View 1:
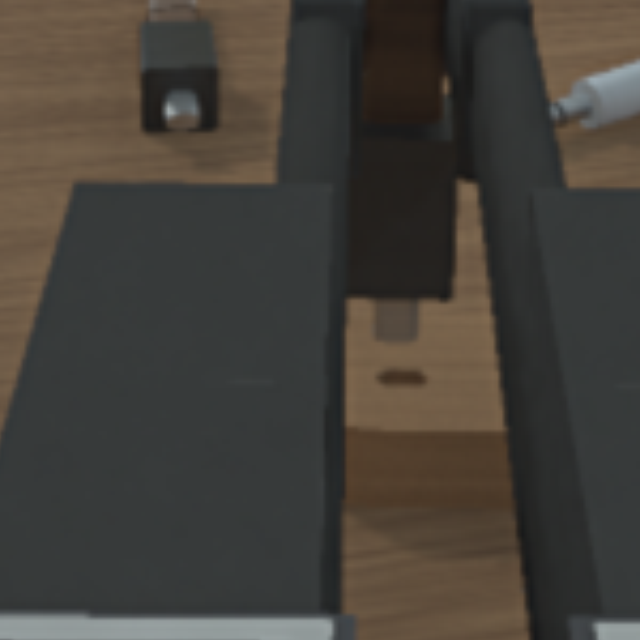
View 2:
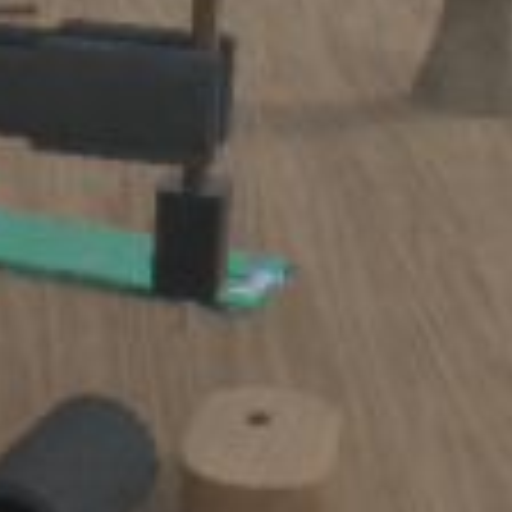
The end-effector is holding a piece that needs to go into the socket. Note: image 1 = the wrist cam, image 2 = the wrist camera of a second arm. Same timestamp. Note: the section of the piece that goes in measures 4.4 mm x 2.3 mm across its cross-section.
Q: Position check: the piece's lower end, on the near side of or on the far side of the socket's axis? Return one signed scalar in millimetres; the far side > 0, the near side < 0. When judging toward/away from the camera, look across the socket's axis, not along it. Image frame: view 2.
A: +2.7

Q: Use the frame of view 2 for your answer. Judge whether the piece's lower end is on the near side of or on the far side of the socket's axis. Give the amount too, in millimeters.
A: Far side, 2.7 mm

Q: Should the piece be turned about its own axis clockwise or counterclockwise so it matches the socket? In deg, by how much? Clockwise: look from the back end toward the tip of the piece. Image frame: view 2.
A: Can't tell exactly from this view: somewhere between 17.0° clockwise and 19.0° counterclockwise. I'd look again from closer, or from another side.

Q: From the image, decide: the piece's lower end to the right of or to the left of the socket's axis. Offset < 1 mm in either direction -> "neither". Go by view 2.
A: Left

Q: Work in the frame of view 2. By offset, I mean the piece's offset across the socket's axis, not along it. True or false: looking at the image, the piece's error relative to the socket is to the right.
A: False

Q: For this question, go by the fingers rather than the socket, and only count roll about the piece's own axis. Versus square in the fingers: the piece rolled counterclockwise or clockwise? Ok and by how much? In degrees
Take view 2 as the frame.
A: Can't tell exactly from this view: somewhere between 30.0° clockwise and 6.0° counterclockwise. I'd look again from closer, or from another side.
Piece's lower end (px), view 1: (395, 336)
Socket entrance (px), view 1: (403, 377)
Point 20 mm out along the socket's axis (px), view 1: (408, 196)
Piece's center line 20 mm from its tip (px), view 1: (400, 139)
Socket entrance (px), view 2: (257, 418)
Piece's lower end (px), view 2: (185, 330)
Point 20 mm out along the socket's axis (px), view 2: (268, 289)
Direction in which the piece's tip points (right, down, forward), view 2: [-0.06, 0.92, 0.38]
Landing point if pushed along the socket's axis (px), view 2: (180, 404)
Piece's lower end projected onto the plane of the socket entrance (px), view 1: (392, 447)
